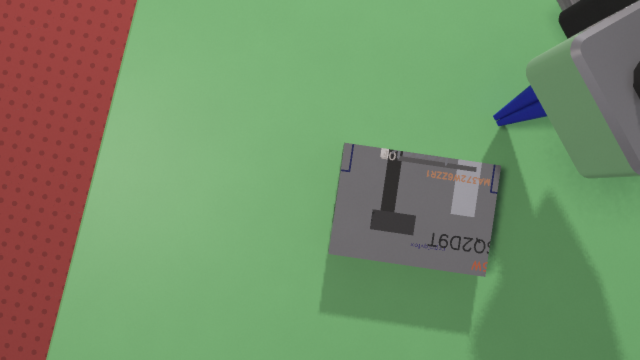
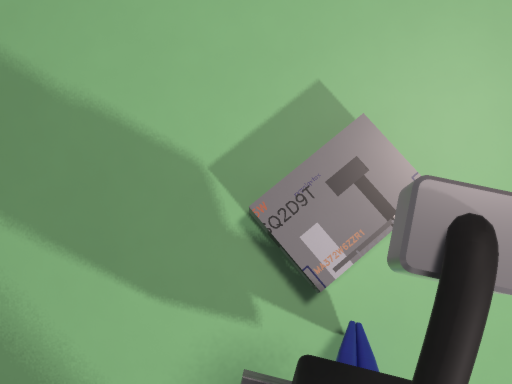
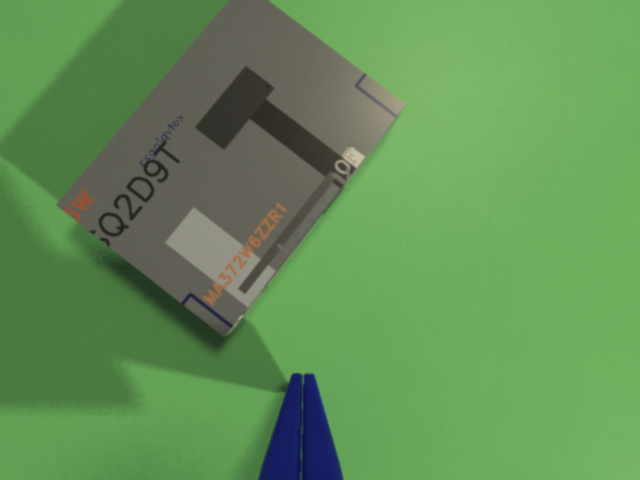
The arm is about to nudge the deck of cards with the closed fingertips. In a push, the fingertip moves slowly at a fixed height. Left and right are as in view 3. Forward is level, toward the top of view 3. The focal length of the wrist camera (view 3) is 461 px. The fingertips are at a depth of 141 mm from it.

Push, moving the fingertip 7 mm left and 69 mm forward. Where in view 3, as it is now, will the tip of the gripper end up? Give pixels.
(280, 166)

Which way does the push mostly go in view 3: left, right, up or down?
up

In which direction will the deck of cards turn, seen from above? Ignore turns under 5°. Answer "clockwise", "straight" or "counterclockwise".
counterclockwise

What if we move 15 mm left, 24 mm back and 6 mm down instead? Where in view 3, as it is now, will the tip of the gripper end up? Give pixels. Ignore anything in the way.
(253, 464)

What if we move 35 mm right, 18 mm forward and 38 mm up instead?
(456, 349)

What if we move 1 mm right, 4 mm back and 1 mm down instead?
(305, 400)
